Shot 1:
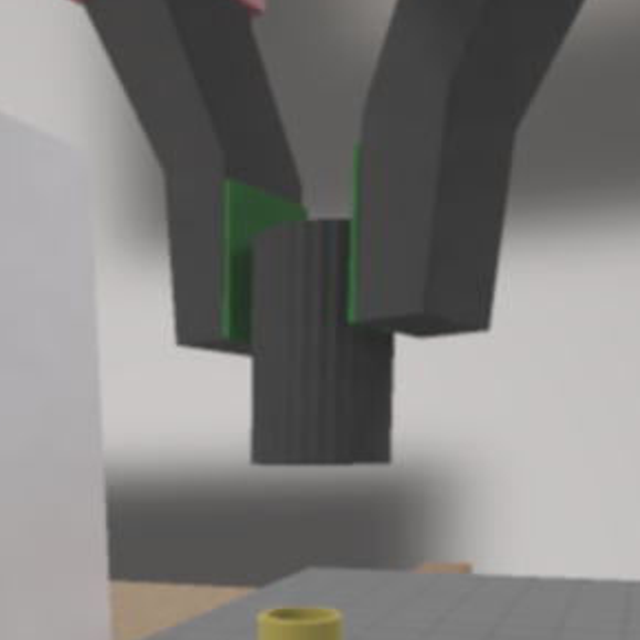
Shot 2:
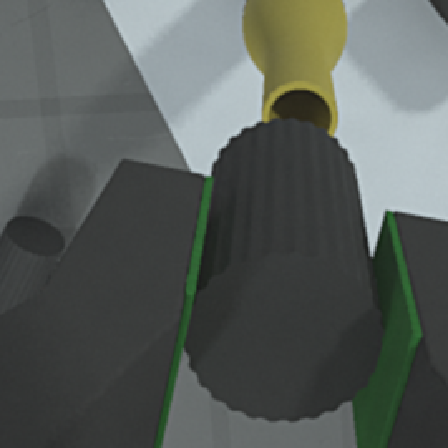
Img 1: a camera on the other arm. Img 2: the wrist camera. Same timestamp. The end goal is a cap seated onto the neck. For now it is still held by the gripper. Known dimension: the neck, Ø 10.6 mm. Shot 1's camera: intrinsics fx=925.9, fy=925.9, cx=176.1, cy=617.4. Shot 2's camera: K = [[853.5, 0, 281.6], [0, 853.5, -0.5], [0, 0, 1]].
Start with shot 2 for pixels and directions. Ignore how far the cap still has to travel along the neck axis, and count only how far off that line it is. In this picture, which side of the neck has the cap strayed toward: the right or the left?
It has strayed toward the left.
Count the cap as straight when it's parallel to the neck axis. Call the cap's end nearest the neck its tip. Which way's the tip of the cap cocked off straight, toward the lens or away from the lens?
Toward
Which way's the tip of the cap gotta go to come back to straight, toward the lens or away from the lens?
Away
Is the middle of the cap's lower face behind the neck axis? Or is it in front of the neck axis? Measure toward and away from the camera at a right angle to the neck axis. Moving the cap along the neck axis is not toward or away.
Behind
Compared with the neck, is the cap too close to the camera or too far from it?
Too far
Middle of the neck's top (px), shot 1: [300, 613]
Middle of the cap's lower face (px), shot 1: [320, 464]
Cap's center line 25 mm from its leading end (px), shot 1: [324, 253]
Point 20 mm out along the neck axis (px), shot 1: [299, 455]
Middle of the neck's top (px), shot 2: [299, 118]
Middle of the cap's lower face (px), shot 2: [283, 186]
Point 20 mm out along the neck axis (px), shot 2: [303, 182]
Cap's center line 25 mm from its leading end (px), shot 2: [283, 326]
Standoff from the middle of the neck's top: 19 mm
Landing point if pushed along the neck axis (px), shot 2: [283, 125]
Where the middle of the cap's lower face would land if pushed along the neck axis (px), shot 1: [319, 613]
